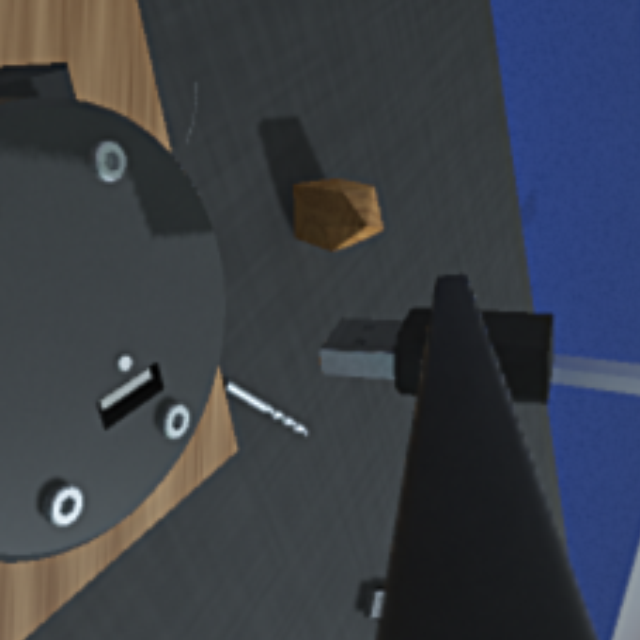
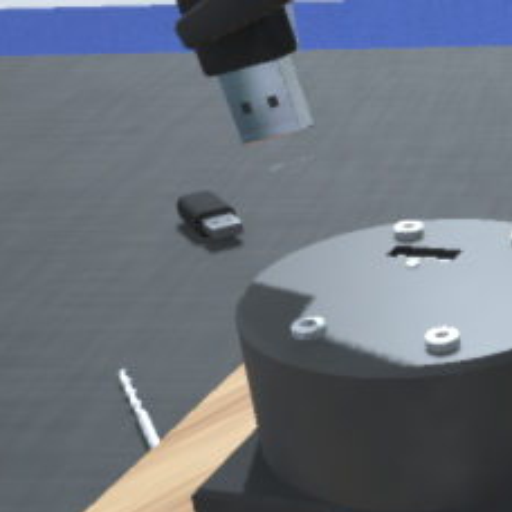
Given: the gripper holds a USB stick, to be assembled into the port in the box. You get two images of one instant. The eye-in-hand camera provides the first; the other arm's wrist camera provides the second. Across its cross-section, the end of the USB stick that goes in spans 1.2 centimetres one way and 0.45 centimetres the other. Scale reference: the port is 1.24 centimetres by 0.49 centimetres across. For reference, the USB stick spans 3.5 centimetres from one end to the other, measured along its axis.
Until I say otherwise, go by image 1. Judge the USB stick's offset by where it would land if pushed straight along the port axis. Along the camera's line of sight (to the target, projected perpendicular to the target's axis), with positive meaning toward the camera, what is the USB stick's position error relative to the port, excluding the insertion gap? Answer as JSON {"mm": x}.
{"mm": -22}

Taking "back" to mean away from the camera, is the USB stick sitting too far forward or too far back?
too far back

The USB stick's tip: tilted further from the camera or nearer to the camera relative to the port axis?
nearer

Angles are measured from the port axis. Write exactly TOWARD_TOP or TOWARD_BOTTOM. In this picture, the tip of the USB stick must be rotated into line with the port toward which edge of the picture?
TOWARD_TOP

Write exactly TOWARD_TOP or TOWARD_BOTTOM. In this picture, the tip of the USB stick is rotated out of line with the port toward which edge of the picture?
TOWARD_BOTTOM

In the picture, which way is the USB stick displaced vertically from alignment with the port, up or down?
Up

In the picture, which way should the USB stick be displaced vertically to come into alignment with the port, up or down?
Down

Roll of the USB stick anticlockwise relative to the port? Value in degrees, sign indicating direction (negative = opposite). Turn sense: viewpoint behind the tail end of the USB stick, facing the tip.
-1

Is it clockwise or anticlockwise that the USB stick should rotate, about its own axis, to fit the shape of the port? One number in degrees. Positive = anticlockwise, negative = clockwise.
1
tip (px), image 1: (331, 345)
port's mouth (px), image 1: (132, 395)
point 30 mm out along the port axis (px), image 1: (303, 427)
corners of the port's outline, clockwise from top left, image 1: (95, 401), (157, 360), (165, 389), (104, 431)
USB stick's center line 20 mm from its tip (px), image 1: (454, 352)
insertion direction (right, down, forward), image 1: [-0.89, -0.08, 0.45]
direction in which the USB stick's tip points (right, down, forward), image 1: [-0.98, -0.04, 0.21]
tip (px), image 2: (278, 135)
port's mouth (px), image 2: (424, 253)
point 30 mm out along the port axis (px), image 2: (403, 74)
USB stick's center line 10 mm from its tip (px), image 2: (256, 75)
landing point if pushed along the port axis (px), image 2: (296, 239)
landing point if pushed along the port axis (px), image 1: (239, 333)
